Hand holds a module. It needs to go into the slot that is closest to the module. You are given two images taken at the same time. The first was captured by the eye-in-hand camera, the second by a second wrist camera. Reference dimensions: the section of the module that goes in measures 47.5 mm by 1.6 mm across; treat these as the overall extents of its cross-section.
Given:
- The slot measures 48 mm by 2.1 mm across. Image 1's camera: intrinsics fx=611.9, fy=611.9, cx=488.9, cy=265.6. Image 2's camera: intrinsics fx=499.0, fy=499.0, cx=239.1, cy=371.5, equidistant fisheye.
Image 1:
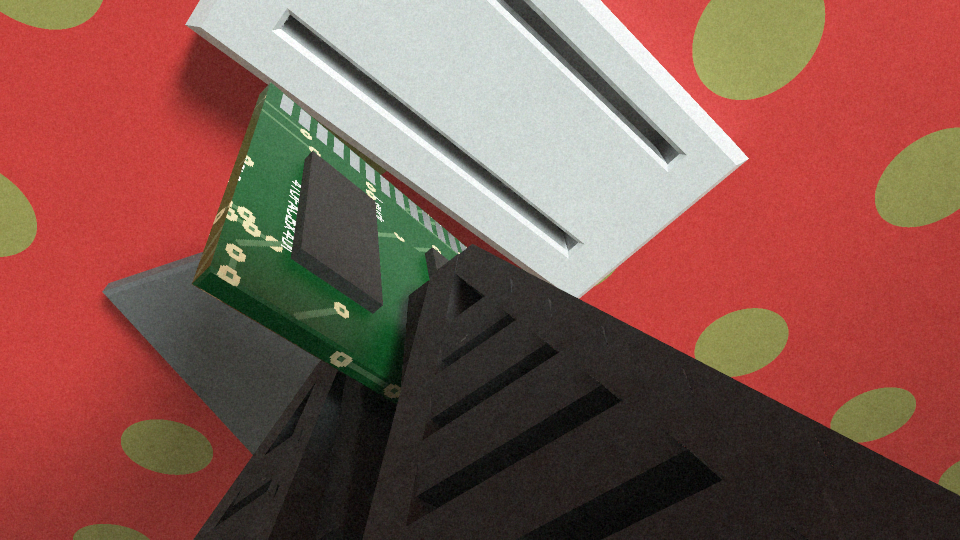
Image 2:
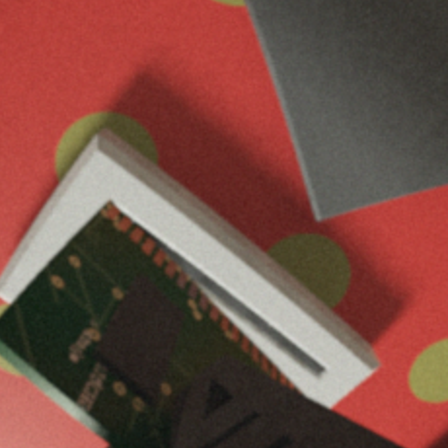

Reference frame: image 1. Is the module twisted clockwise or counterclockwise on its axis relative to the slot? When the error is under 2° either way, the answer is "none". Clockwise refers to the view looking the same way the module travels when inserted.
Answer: clockwise
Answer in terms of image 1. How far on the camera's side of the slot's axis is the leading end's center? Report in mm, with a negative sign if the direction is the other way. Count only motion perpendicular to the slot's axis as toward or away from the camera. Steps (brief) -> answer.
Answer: Image 1: leading end at [443, 235], slot at [447, 150]
Image 2: leading end at [233, 328], slot at [226, 298]
Let g be the gap along the axis, d the offset away from image 1's camera, and s the offset to the right in image 1
s ≈ -0.4 mm
In image 1 it looks 9.4 mm out along the axis: 0.42 g + 0.91 d + 0.01 s = 9.4
In image 2 it looks 4.2 mm out along the axis: 0.46 g - 0.88 d - 0.09 s = 4.2
Solving: g = 15.3 mm, d = 3.3 mm
Answer: -3.3
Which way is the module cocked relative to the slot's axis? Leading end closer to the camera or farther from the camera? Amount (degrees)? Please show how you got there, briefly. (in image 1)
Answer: If it were straight, the module would be seen about 33° from end-on
It's seen about 32° from end-on
Its rear end leans 33 - 32 = 1° closer to the camera, so its leading end points farther from the camera
Answer: 1° farther
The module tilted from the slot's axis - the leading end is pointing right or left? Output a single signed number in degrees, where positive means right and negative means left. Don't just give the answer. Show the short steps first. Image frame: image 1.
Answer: Leading end at [443, 235]
10 mm back along its center line: [455, 287]
If it were straight, that would be at [442, 290]
The difference has a component of 13.3 px right
At about 10.1 px/mm, that's 13.3 / 10.1 = 1.3 mm
Its rear end leans asin(1.3 / 10) = 7° that way, so its leading end points left
Answer: -7
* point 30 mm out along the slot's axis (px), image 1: [446, 294]
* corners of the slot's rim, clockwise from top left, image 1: [289, 15], [579, 244], [568, 253], [279, 30]
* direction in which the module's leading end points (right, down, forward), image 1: [-0.18, -0.56, 0.81]
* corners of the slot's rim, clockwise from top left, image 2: [112, 204], [327, 370], [319, 377], [104, 214]
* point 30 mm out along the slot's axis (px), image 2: [234, 418]
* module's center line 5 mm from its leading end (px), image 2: [230, 349]
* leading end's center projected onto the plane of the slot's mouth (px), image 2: [229, 280]
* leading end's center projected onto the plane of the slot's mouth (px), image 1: [444, 173]
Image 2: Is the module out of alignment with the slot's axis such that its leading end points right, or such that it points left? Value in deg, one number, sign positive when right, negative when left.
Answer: 8
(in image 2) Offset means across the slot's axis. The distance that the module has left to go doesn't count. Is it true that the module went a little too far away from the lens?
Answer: No
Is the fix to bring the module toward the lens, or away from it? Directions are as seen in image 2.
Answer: Away from the lens, 3.2 mm.
